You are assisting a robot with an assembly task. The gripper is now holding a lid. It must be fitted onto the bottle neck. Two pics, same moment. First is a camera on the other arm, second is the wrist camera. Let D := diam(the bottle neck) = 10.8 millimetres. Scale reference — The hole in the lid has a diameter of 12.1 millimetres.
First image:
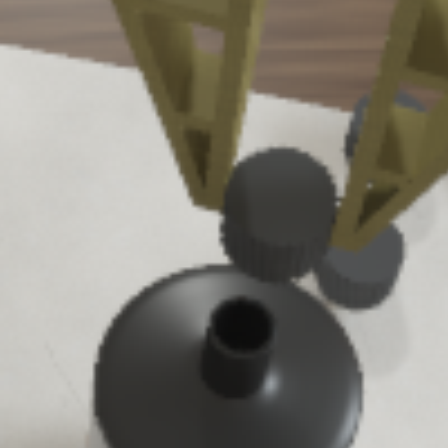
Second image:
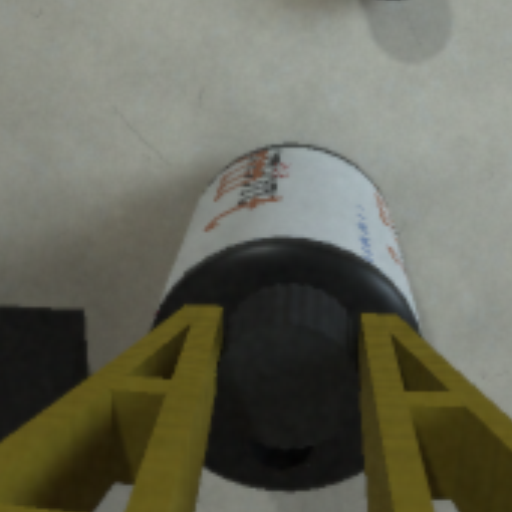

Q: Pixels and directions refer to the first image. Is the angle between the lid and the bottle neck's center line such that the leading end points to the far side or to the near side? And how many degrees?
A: Far side, 1 degree
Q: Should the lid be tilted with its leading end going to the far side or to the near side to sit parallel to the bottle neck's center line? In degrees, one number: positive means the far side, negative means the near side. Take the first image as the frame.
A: -1
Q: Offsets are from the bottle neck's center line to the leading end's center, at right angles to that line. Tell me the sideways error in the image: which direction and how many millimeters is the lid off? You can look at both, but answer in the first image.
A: Right, 1.6 mm
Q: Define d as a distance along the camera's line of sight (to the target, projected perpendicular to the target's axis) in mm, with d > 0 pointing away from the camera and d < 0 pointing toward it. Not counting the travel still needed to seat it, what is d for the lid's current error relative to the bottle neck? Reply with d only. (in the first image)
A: 16.1
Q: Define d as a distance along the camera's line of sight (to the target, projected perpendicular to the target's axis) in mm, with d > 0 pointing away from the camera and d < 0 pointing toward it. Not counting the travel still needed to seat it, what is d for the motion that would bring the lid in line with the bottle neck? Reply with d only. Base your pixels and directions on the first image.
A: -16.1
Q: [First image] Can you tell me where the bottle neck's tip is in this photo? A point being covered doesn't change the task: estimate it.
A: (242, 326)
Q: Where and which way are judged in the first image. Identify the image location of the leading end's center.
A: (274, 234)
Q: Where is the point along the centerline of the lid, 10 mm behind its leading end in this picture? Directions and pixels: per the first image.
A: (281, 202)
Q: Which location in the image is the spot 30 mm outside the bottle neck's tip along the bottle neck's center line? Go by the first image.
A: (265, 229)
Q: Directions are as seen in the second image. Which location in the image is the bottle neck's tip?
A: (280, 442)
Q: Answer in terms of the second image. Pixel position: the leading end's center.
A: (290, 344)
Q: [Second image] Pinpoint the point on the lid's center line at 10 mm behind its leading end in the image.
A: (287, 379)
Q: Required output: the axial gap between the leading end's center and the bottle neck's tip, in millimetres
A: 1.7 mm
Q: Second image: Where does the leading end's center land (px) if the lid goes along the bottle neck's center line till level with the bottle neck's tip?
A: (291, 338)
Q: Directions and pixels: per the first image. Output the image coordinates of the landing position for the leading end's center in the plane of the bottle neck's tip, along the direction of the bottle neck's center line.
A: (273, 240)
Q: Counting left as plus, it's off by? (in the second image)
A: -0.6 mm
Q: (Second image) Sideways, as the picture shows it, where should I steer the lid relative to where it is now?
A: Further left
